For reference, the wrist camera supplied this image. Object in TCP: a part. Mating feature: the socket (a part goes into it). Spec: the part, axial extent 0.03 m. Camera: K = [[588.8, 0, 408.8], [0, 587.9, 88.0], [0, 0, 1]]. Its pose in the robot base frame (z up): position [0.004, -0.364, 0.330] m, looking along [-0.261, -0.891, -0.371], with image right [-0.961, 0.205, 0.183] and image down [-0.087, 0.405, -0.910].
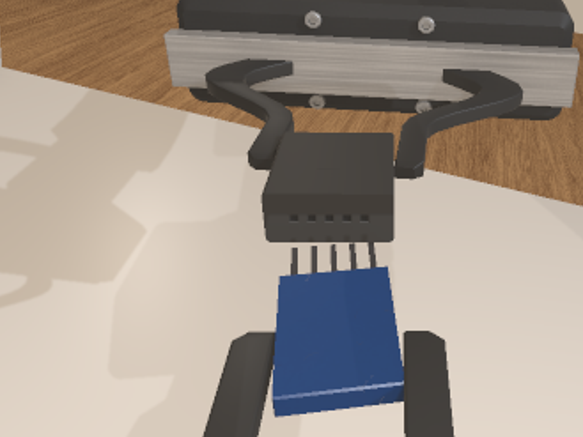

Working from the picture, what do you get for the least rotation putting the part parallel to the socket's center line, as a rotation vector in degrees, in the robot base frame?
[2, -1, -7]
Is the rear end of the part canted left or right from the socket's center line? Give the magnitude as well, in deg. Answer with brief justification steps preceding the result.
Tip at (333, 246)
30 mm back along its center line: (339, 398)
If it were straight, that would be at (312, 391)
The difference has a component of 27.7 px right
At about 7.13 px/mm, that's 27.7 / 7.13 = 3.9 mm
Its rear end leans asin(3.9 / 30) = 7° that way, so its tip points left
So: 7° right
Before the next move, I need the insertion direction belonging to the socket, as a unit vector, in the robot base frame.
[-0.17, -0.98, 0.06]
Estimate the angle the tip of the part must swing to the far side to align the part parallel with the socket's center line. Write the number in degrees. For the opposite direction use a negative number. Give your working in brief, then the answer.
If it were straight, the part would be seen about 41° from end-on
It's seen about 44° from end-on
Its rear end leans 44 - 41 = 3° to the far side, so its tip points to the near side
So: +3
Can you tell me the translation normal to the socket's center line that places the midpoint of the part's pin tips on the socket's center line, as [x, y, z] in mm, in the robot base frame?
[1.5, -0.3, -0.6]
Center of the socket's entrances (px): (328, 218)
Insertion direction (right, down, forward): [-0.02, -0.43, 0.90]
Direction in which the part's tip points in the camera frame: [-0.14, -0.48, 0.86]
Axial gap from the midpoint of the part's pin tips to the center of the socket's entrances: 8.6 mm
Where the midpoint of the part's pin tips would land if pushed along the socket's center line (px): (337, 217)
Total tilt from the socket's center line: 8°
